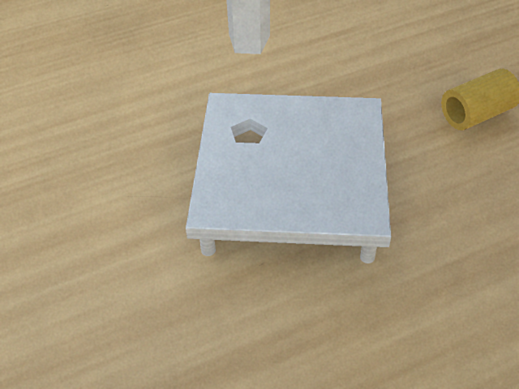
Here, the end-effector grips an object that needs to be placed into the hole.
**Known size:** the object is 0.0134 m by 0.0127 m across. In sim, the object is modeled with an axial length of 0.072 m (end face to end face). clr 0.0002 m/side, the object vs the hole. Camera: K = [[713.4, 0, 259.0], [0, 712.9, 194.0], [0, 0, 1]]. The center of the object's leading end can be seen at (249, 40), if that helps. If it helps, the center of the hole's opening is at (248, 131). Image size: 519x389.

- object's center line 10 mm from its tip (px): (248, 19)
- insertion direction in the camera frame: [0.01, 0.67, 0.75]
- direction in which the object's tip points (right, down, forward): [0.01, 0.49, 0.87]
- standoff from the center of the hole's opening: 40 mm
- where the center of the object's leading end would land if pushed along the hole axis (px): (251, 131)

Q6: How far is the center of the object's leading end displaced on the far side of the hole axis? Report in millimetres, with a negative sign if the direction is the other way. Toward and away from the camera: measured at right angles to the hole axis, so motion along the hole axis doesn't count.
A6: 0

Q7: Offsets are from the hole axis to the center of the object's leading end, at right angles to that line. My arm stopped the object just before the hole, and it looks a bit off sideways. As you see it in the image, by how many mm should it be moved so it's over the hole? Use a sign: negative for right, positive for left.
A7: +1 mm

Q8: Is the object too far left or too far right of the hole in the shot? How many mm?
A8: Right, 1 mm

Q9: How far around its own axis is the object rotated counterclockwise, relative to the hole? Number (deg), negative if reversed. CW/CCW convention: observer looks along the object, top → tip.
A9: 0

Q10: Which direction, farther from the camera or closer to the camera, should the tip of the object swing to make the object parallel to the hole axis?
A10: closer

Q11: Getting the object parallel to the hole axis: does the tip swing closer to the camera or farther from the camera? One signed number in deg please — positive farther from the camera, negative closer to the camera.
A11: -13
